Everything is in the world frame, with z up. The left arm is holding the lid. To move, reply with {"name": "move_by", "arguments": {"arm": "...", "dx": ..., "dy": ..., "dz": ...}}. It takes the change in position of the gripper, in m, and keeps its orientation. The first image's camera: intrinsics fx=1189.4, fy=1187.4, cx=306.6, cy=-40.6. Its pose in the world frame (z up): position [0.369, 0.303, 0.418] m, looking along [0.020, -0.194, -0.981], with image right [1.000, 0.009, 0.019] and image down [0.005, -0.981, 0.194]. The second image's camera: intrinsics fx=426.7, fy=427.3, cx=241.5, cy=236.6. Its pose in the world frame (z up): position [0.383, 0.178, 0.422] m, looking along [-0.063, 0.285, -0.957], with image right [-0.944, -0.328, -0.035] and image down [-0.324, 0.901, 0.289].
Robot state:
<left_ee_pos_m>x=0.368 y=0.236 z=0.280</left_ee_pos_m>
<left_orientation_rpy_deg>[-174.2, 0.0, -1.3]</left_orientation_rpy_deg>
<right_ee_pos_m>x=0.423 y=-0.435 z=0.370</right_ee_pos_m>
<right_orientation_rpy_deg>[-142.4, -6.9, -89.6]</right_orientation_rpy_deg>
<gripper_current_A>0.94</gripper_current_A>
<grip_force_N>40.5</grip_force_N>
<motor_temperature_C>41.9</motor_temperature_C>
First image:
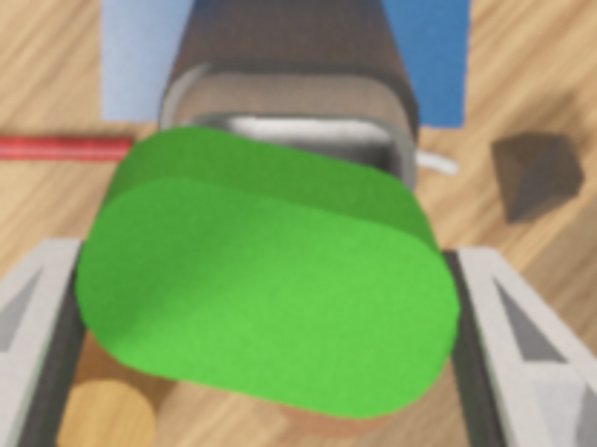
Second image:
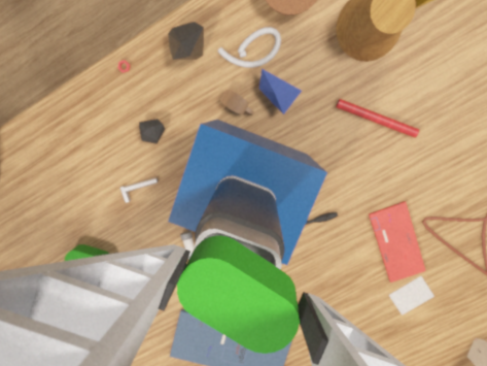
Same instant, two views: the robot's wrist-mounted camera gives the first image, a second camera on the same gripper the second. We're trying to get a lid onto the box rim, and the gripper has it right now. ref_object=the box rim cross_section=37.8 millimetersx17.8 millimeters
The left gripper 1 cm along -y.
{"name": "move_by", "arguments": {"arm": "left", "dx": 0.000, "dy": -0.010, "dz": 0.000}}
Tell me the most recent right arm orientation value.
[-142.4, -6.9, -89.6]
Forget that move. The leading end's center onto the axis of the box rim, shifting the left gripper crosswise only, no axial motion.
{"name": "move_by", "arguments": {"arm": "left", "dx": 0.003, "dy": 0.000, "dz": 0.000}}
